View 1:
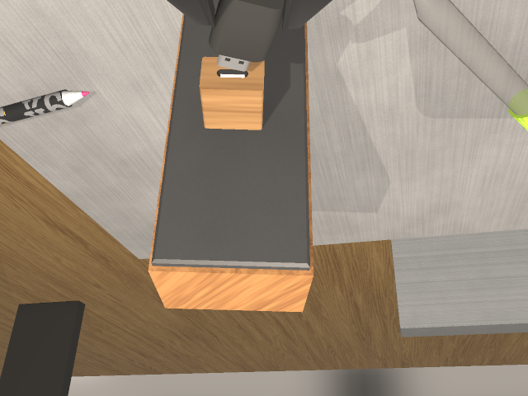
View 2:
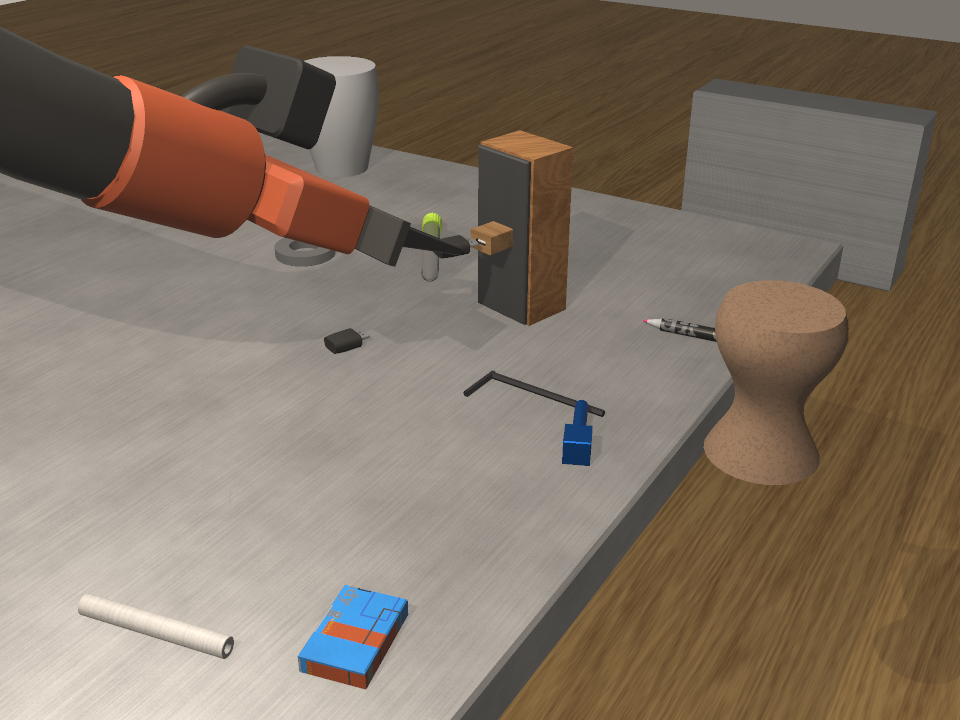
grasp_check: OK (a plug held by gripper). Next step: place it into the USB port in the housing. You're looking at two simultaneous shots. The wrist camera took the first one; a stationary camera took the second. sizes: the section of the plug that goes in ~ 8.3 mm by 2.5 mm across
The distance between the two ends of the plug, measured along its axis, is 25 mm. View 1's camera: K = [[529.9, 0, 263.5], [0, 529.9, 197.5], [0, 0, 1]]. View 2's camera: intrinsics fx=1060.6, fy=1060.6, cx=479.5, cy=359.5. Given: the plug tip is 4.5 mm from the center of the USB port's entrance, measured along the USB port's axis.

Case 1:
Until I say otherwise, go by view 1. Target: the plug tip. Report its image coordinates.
x=231, y=66

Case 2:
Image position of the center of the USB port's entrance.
x=232, y=73

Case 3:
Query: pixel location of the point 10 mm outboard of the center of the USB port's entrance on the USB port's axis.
x=231, y=46

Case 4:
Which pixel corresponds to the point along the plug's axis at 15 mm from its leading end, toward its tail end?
x=245, y=24

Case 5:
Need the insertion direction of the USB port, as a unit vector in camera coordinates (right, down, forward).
[-0.02, 0.48, 0.88]

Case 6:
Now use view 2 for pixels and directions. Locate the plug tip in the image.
x=475, y=241

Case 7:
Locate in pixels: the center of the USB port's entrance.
x=480, y=242

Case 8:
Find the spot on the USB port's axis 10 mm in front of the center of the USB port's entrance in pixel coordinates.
x=468, y=246

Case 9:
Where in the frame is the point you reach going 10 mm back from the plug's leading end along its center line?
x=459, y=245

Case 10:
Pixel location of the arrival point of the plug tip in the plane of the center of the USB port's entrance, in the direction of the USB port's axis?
x=480, y=239

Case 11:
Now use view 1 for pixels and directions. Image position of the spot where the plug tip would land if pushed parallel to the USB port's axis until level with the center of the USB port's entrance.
x=232, y=77

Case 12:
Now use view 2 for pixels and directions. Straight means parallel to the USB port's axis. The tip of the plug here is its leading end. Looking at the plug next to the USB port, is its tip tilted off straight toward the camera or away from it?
Its tip is tilted off toward the camera.

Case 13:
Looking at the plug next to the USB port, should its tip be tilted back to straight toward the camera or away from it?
Its tip should be tilted back away from the camera.

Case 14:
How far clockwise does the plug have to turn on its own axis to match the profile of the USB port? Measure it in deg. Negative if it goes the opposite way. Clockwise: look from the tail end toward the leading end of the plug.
0.0

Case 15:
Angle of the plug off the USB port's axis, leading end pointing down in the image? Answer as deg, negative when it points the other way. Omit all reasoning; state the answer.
7.4

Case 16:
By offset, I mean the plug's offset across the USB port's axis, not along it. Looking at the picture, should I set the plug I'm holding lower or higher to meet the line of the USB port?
lower

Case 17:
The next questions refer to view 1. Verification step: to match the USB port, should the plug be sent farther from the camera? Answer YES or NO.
YES

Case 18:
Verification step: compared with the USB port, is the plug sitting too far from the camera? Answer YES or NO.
NO
